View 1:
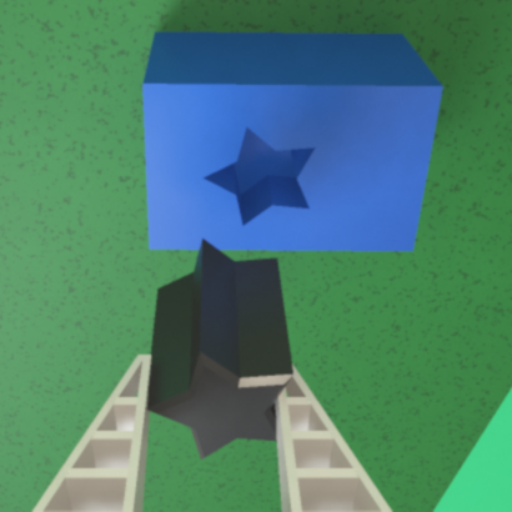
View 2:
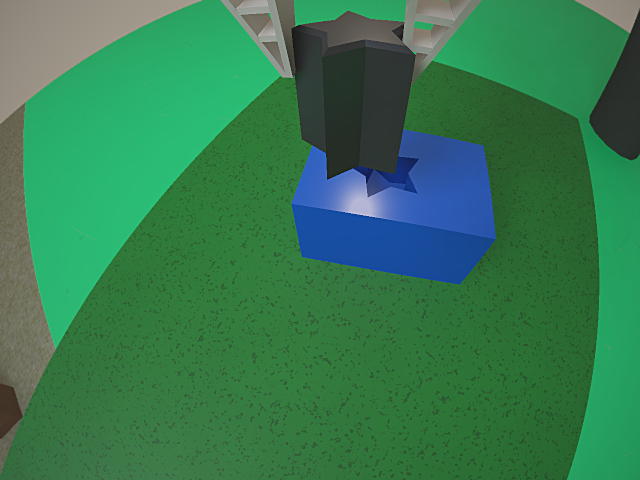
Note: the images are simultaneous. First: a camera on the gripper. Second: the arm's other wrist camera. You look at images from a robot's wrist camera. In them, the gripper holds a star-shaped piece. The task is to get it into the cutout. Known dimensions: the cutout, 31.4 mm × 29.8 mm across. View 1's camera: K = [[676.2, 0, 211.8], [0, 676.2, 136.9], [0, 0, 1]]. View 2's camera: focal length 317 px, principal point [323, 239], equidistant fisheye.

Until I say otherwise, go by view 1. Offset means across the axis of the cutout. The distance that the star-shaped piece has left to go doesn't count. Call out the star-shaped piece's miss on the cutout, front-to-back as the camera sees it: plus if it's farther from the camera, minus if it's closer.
+15.7 mm

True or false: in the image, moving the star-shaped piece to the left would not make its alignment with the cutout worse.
False

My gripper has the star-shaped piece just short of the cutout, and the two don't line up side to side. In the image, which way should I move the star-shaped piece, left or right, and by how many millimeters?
Right, 12.6 mm
